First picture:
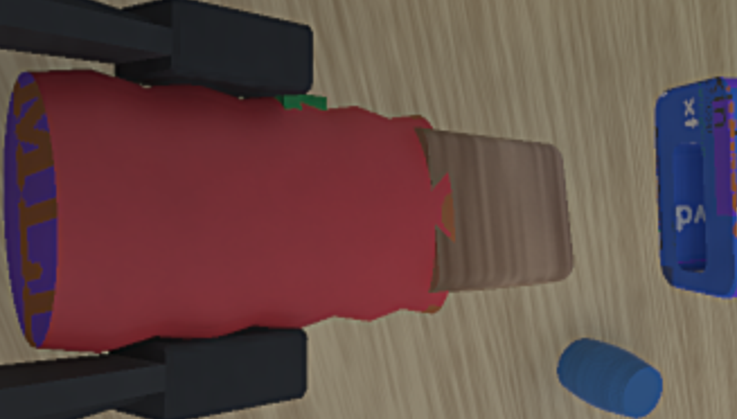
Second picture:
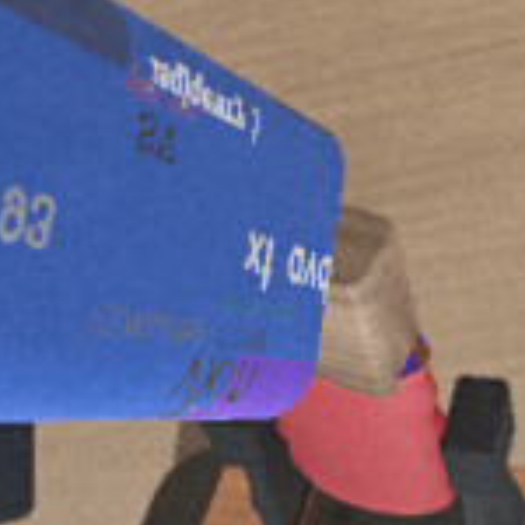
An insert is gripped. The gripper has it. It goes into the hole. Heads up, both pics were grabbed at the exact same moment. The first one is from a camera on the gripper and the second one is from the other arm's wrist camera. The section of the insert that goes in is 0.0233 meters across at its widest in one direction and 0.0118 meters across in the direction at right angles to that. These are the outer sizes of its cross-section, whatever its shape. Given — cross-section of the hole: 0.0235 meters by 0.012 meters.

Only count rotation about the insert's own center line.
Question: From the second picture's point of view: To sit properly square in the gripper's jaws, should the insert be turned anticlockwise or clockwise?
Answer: Anticlockwise
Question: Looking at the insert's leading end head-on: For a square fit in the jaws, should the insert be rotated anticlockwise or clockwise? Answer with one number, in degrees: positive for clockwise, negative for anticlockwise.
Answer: -9.1
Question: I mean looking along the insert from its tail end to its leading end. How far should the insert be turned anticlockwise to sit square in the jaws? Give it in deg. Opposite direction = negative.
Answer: -9.1
